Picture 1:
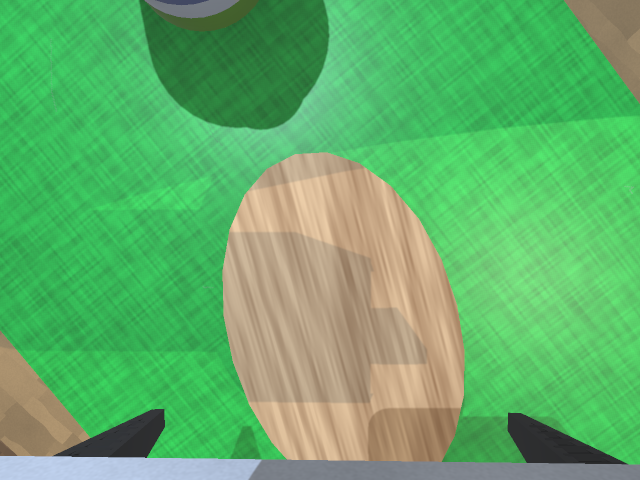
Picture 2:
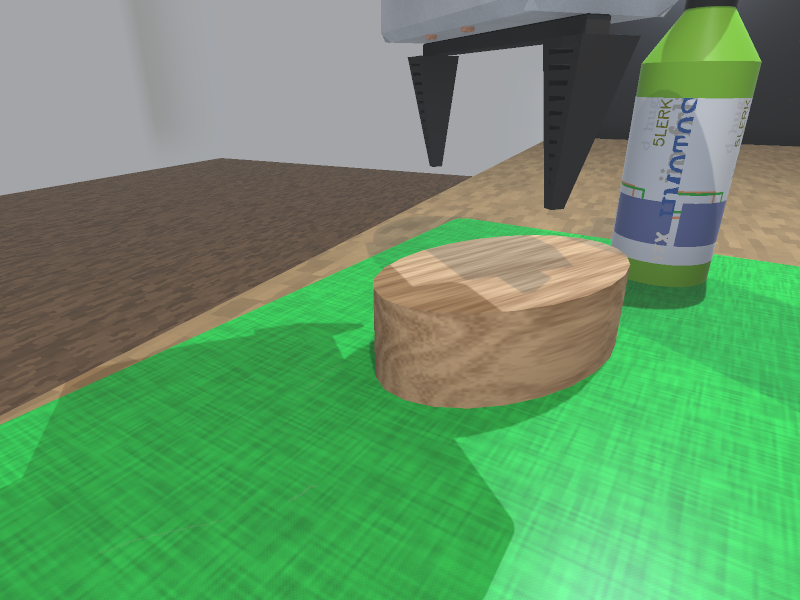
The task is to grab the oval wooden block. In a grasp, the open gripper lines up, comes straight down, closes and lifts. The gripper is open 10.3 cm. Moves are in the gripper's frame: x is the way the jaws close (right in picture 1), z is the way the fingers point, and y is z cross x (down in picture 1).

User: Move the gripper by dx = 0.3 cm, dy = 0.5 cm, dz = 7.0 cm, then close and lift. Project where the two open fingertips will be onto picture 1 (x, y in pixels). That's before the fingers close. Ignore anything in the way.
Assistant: (228, 356) and (454, 357)

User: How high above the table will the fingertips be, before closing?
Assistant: 1.4 cm

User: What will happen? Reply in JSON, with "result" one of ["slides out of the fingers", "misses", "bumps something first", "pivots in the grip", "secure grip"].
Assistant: {"result": "secure grip"}

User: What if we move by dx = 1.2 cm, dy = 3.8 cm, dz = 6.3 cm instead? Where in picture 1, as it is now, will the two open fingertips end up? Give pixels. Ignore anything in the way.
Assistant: (246, 432) and (476, 434)

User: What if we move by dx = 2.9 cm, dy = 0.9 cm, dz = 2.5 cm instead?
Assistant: (272, 409) and (562, 412)

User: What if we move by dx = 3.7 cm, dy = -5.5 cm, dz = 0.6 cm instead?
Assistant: (287, 237) and (633, 236)

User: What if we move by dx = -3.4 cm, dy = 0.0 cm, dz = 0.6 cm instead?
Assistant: (66, 408) and (390, 411)

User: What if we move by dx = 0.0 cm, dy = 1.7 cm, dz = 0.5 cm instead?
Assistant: (172, 462) and (499, 467)

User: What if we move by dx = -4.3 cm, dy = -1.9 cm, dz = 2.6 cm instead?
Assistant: (73, 330) and (357, 332)

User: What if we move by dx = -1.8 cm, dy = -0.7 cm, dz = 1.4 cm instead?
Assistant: (125, 376) and (435, 378)

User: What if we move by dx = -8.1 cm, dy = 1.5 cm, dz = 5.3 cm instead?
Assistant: (28, 389) and (265, 392)
